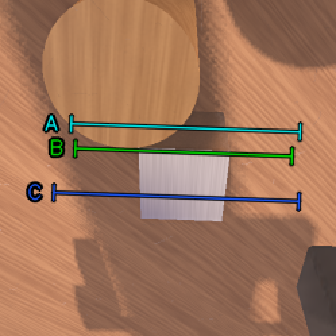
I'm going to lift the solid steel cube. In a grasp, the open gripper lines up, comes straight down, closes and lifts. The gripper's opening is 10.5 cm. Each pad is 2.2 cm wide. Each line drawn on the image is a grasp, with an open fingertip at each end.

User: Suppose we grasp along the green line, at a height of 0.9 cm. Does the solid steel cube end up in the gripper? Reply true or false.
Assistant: true
